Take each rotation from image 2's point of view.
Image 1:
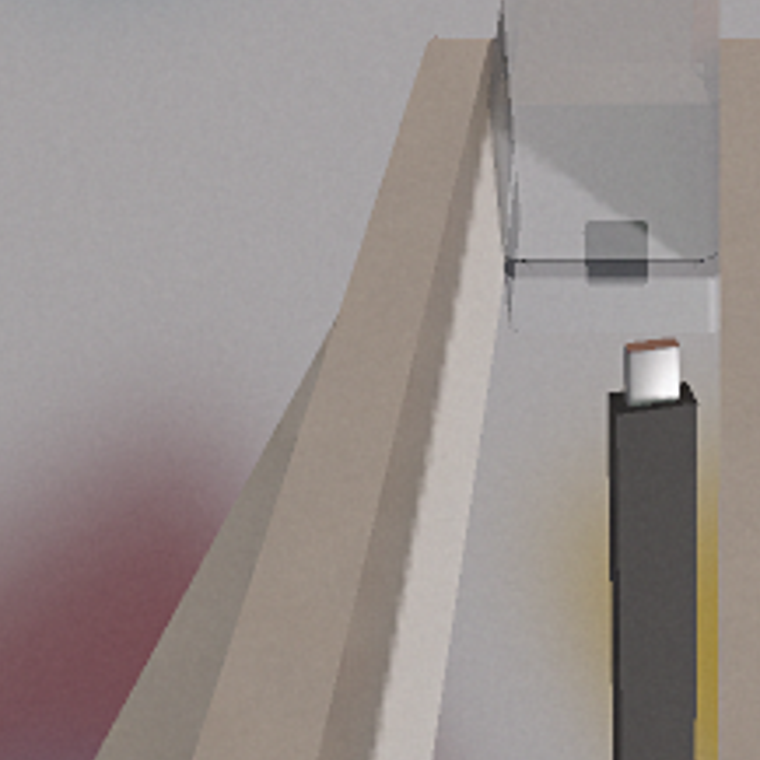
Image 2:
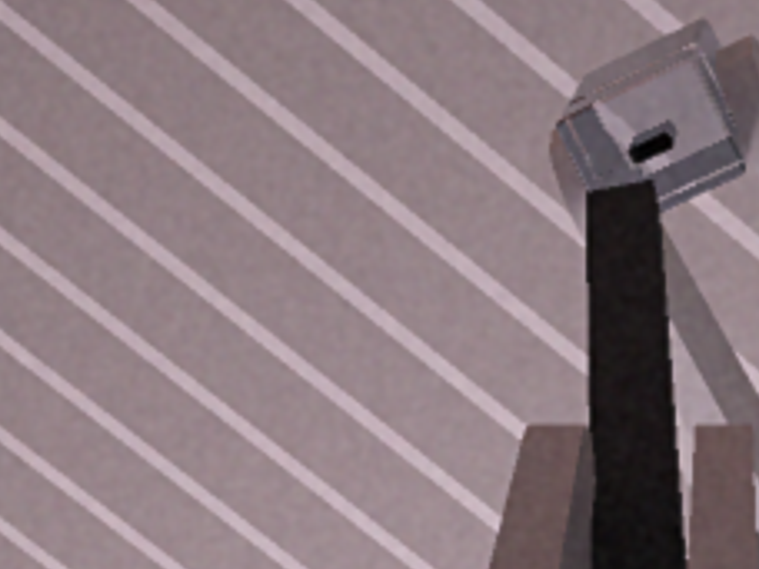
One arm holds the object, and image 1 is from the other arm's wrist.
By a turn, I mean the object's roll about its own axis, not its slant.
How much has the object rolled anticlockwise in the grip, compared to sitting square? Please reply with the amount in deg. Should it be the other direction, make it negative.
9
